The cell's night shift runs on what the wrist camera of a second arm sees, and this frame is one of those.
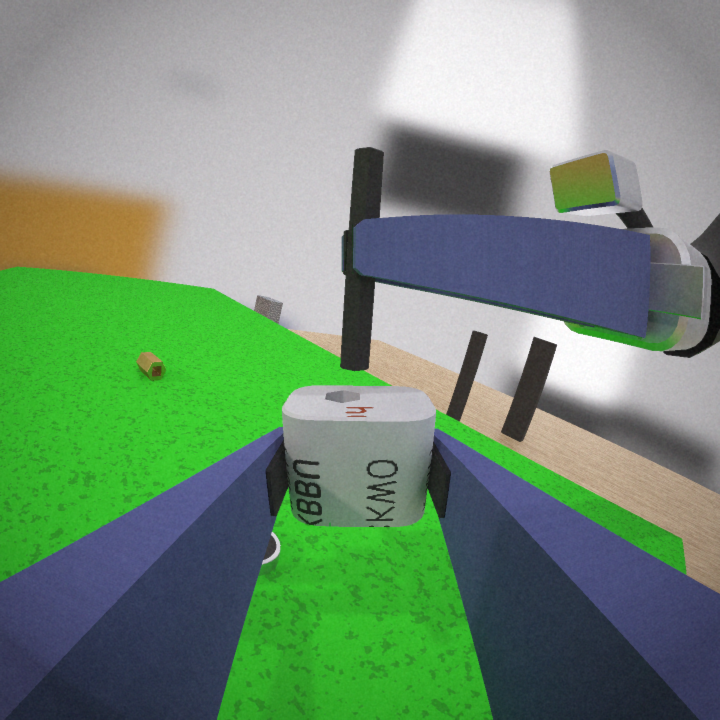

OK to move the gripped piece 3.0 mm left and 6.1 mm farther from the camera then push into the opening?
Not yet. That move goes the wrong way. Swing the gripped piece's rear end 3° left, pivoting on its leading end. Twist it 3° clockwise, as seen from its rear end. Shift the gripped piece 3.0 mm left and 6.1 mm closer to the camera. Then push it straight in.
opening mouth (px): (342, 396)
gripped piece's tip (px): (354, 367)
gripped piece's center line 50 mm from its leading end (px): (366, 183)
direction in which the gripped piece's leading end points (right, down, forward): [-0.07, 0.97, 0.23]
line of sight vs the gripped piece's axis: 75°
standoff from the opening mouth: 6.2 mm
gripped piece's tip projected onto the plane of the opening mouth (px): (353, 389)
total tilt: 3°
